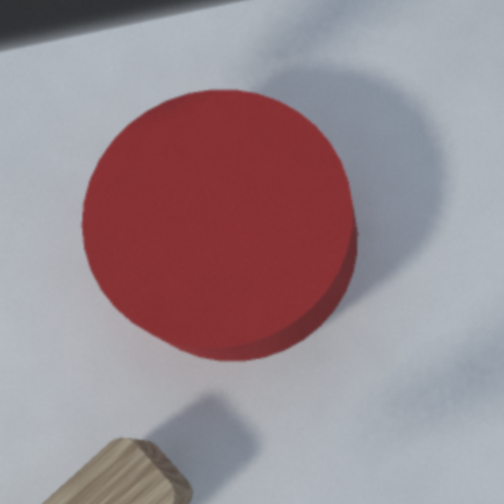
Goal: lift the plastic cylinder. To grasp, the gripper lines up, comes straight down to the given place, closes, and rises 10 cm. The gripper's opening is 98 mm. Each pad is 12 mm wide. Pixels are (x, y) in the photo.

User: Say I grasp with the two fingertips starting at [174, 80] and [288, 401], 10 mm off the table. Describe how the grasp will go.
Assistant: It's held firmly, and lifts cleanly.
